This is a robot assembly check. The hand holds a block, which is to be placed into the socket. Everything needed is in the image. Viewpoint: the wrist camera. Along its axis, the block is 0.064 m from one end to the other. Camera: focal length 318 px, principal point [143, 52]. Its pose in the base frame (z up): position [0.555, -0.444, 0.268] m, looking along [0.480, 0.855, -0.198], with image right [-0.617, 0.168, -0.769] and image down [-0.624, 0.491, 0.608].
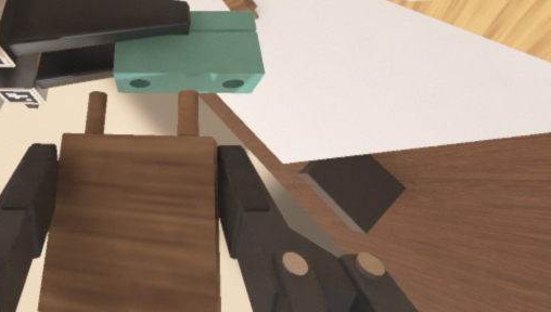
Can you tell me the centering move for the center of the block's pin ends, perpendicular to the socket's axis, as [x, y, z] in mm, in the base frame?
[-9.8, 2.2, -11.8]
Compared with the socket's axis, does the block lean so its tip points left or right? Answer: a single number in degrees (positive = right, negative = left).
+3
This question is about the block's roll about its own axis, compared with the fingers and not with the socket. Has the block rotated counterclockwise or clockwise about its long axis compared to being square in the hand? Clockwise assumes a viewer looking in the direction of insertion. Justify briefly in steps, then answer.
Across its tip, its midline runs from [90, 93] to [198, 91]
Square in the fingers, that would run from [85, 88] to [197, 95]
So it's rolled about 18° counterclockwise
Answer: Counterclockwise
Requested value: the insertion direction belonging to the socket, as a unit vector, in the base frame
[0.77, 0.00, -0.64]
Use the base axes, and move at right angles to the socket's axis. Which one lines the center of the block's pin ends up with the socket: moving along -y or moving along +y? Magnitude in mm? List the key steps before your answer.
Move right ≈ 15.5 mm, along [-0.63, 0.10, -0.77]
Move farther from the camera ≈ 0.6 mm, along [0.07, 0.99, 0.08]
y: 15.5 × 0.1 + 0.6 × 0.99 = 2.1 mm
Answer: +y, 2.1 mm
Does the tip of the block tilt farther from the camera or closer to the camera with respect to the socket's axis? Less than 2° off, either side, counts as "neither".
Closer
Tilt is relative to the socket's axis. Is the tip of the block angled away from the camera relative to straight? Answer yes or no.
no
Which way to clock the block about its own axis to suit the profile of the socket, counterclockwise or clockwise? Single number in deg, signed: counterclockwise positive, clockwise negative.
-15
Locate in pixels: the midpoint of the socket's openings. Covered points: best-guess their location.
[186, 83]
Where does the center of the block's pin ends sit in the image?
[141, 92]
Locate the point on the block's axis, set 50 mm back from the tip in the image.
[131, 261]
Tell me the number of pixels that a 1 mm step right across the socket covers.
2.9
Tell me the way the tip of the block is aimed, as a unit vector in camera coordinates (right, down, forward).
[0.06, -0.94, 0.35]
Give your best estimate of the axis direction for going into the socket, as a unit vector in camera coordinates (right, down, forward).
[0.02, -0.87, 0.50]
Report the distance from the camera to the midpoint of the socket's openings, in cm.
11.2 cm
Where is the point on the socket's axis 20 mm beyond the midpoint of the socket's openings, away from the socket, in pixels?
[189, 141]
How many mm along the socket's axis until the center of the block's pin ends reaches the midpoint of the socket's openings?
3.2 mm
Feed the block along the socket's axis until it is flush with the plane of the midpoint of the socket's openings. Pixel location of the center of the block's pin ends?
[141, 83]
